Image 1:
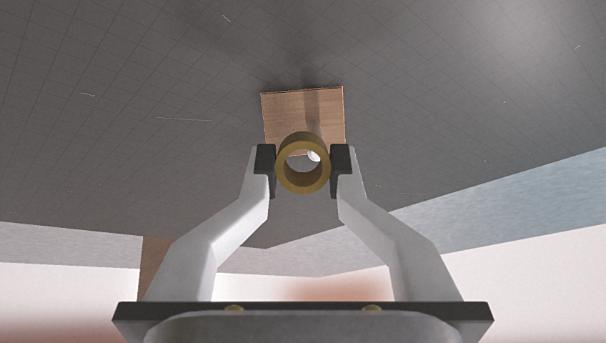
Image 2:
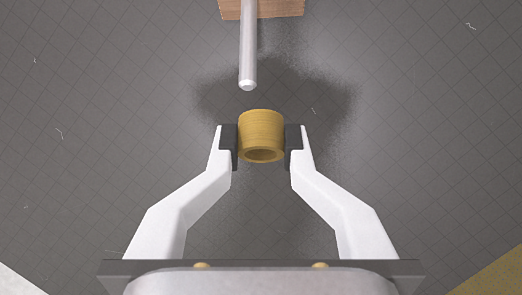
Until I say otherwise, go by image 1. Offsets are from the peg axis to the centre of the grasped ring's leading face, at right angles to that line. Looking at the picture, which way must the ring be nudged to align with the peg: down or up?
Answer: Down
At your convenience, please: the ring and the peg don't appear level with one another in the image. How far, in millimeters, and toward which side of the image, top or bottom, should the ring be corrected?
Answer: Toward the bottom, 3.4 mm
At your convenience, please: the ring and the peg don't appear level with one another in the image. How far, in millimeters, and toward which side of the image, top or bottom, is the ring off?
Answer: Toward the top, 3.4 mm
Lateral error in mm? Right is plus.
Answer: -6.8 mm
